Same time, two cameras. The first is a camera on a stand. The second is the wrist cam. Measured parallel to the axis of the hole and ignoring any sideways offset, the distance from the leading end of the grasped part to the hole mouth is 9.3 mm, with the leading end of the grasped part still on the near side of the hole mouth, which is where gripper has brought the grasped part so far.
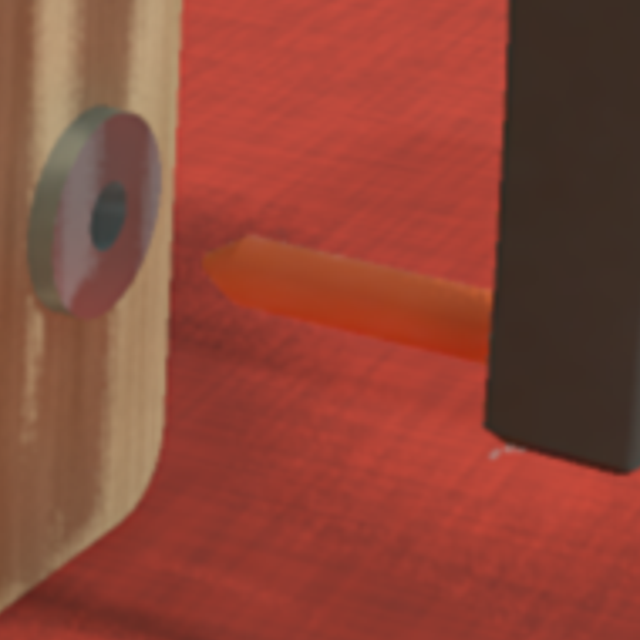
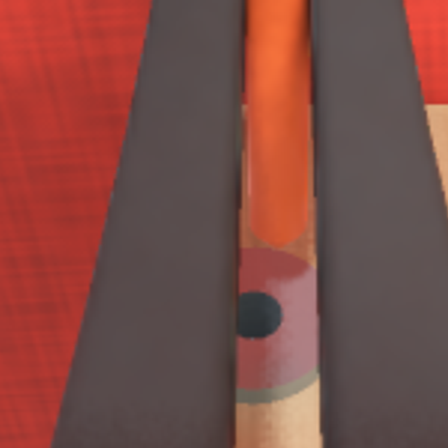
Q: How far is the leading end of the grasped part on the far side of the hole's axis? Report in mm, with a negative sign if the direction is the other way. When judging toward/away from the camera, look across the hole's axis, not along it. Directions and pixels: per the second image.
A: 1

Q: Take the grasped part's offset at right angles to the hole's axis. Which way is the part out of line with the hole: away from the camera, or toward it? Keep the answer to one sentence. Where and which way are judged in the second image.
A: It is out of line away from the camera.

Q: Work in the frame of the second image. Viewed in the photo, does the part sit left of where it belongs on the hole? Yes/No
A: No

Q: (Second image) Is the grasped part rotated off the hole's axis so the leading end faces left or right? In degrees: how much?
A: 0 degrees

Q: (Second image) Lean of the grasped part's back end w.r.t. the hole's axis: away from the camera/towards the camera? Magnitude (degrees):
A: towards, 1 degree

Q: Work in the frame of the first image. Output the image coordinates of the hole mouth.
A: (108, 216)

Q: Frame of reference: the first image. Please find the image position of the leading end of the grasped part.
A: (206, 261)

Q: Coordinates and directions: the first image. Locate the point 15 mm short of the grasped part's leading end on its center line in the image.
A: (400, 307)

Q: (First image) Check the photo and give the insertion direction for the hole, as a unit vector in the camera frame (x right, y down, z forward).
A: [-0.86, -0.22, 0.46]

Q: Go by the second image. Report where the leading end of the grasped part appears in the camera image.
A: (278, 242)

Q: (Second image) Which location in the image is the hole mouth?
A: (254, 315)

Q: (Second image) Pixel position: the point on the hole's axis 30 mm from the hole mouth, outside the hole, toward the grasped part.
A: (250, 77)

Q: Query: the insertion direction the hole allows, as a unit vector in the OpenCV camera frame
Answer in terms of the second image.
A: [0.00, 0.80, 0.60]

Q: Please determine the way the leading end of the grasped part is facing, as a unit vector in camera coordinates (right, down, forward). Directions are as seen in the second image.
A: [0.00, 0.79, 0.61]

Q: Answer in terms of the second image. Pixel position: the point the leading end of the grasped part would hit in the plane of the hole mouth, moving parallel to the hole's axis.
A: (278, 309)

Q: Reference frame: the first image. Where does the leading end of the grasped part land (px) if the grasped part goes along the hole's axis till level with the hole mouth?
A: (92, 233)
